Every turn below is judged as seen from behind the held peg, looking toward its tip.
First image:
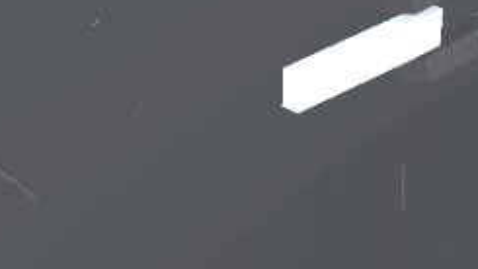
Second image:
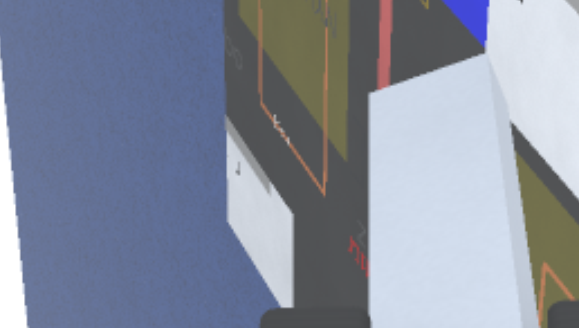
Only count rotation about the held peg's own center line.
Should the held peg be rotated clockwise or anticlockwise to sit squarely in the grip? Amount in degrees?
Clockwise, 18°
